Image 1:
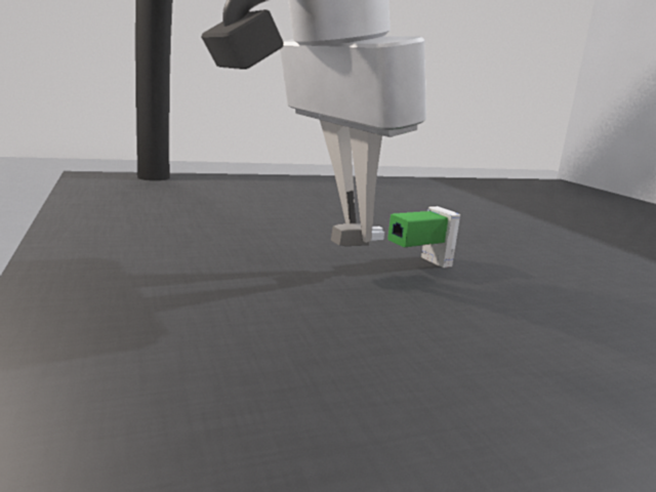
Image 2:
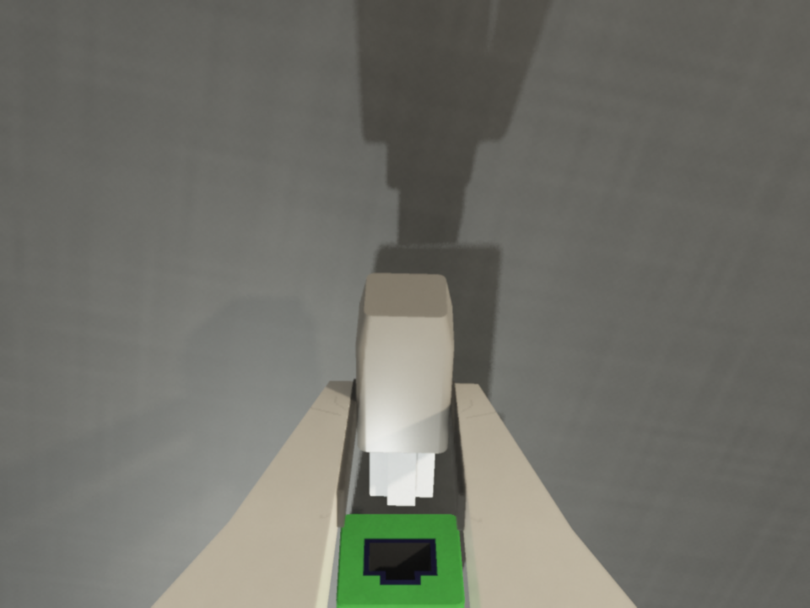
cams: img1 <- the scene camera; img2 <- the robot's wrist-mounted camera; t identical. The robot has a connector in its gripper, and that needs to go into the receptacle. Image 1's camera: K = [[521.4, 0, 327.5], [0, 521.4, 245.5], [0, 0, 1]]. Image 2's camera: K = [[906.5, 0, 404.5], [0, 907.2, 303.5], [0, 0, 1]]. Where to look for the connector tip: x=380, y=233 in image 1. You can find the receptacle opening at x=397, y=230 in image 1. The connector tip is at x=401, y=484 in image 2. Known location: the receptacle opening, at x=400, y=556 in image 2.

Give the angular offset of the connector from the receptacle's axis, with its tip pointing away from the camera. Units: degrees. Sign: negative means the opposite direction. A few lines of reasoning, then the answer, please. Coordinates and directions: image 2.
Tip at x=401, y=484
30 mm back along its center line: x=404, y=361
If it were straight, that would be at x=404, y=355
The difference has a component of 5.1 px closer to the camera
At about 3.46 px/mm, that's 5.1 / 3.46 = 1.5 mm
Its rear end leans asin(1.5 / 30) = 3° that way, so its tip points farther from the camera
Final answer: +3
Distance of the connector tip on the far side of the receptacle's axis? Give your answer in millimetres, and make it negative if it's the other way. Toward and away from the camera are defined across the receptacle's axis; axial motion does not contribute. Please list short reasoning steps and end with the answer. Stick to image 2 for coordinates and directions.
Image 2: tip at x=401, y=484, receptacle at x=400, y=556
Image 1: tip at x=380, y=233, receptacle at x=397, y=230
Let g be the gap along the axis, d the offset away from image 2's camera, and s the offset to the right in image 2
s ≈ 0.0 mm
In image 2 it looks 13.3 mm out along the axis: 0.67 g + 0.75 d = 13.3
In image 1 it looks 1.3 mm across the axis (down is positive): 0.94 d - 0.35 s = 1.3
Solving: g = 18.3 mm, d = 1.4 mm
Final answer: +1.4
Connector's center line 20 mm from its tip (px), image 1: x=360, y=234
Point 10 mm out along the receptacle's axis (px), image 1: x=388, y=231
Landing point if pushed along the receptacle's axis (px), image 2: x=400, y=551
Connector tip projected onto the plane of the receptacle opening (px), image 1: x=397, y=232
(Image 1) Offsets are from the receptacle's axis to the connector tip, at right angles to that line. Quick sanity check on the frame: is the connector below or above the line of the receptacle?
Below
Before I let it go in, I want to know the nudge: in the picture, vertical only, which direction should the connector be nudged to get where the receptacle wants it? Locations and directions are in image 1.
Up
